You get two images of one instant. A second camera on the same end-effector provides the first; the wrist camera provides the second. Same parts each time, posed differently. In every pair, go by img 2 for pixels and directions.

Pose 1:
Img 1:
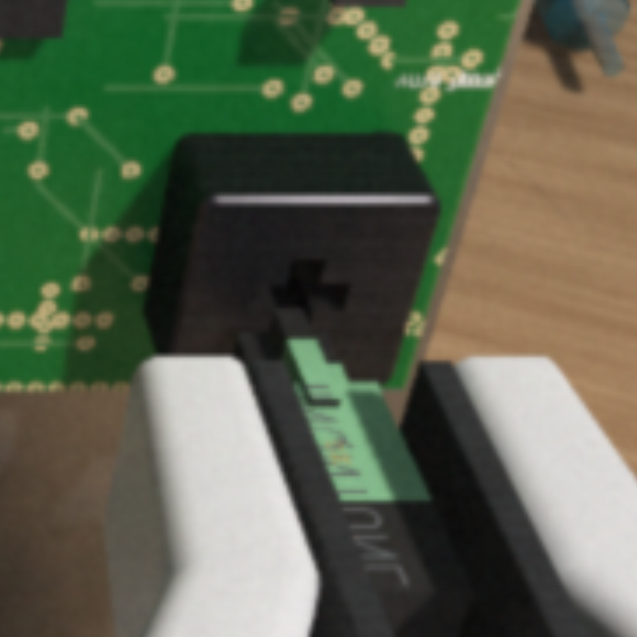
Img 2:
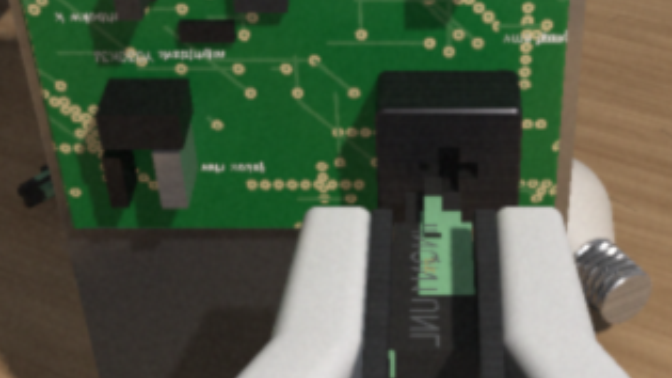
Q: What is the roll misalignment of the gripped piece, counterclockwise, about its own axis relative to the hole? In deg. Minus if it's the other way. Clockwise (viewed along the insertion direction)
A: 0
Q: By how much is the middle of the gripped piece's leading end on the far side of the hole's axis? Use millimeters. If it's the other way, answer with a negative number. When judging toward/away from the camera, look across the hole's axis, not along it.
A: 2
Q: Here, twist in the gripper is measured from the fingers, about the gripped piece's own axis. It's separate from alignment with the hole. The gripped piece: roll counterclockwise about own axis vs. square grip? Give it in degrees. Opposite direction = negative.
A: 0
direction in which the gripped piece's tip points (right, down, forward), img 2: [0.00, -0.63, 0.77]

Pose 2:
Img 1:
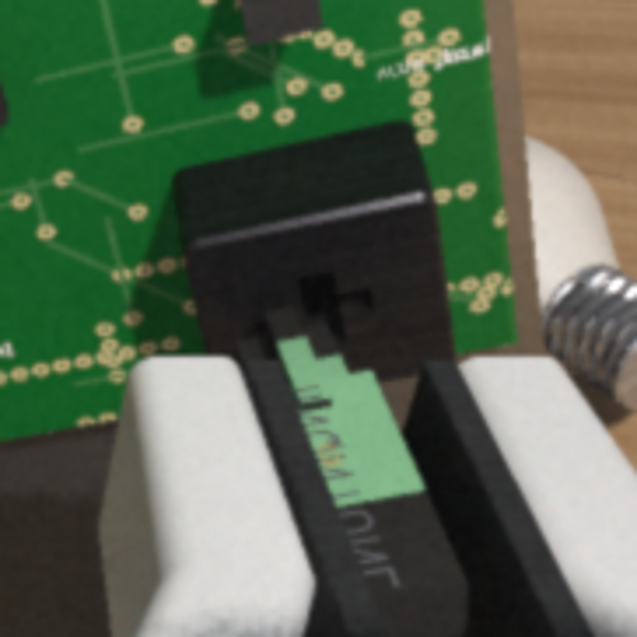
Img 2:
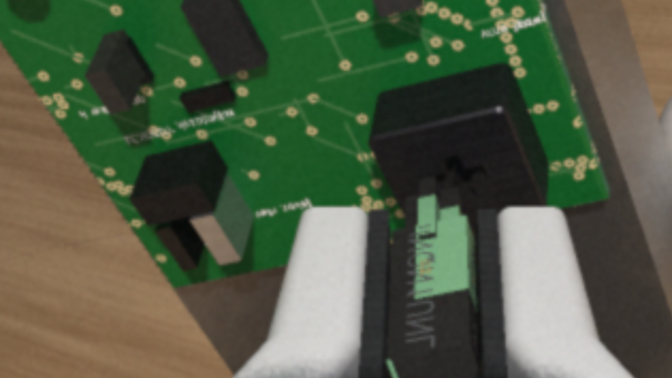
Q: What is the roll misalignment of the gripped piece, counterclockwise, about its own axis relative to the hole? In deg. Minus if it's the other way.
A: -5
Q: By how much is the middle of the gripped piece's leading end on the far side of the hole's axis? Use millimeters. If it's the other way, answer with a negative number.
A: 2
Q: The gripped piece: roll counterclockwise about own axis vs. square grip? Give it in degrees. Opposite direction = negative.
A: 15
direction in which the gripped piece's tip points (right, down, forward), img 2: [0.00, -0.64, 0.77]

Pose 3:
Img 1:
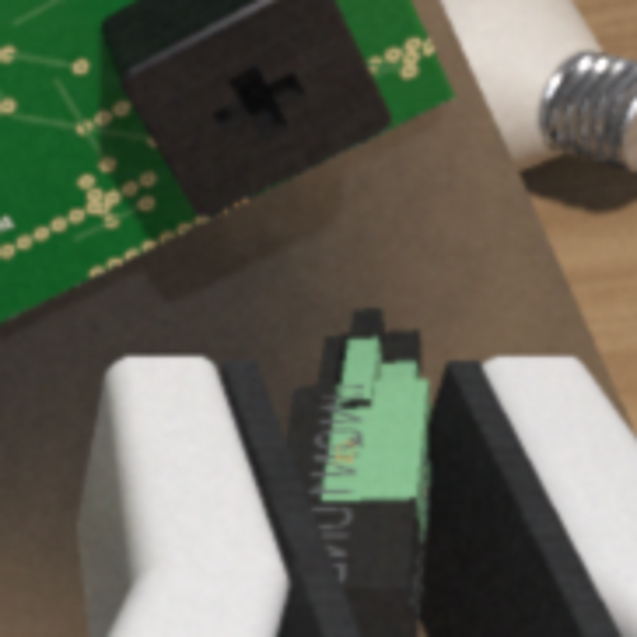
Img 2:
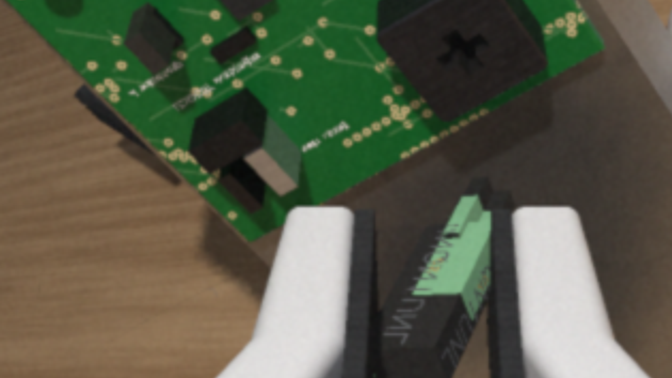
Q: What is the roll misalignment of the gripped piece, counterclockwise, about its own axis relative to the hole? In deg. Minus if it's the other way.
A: -13
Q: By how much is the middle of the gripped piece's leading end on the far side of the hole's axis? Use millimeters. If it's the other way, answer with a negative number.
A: 3
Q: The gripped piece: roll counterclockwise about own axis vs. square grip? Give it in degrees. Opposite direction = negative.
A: 20
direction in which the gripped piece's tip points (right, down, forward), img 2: [0.33, -0.63, 0.71]
